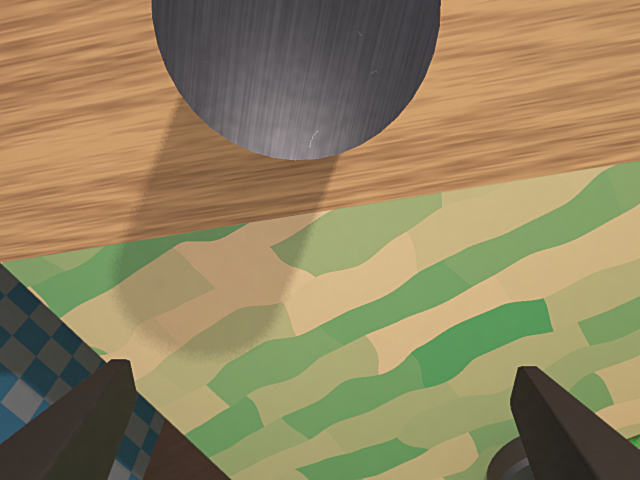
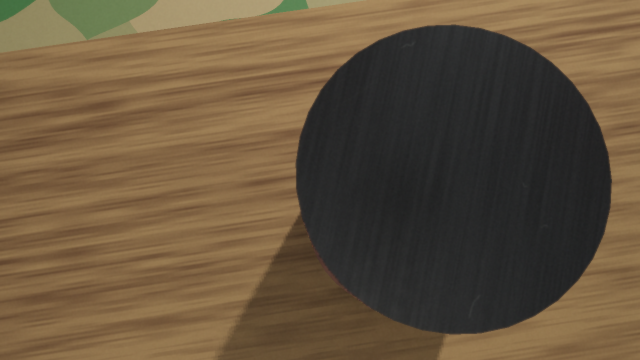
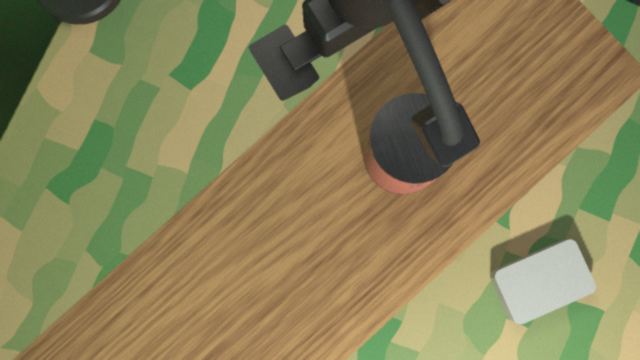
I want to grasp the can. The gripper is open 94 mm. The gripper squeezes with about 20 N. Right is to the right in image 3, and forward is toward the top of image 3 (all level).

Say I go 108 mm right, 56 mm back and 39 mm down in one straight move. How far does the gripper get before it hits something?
All the way
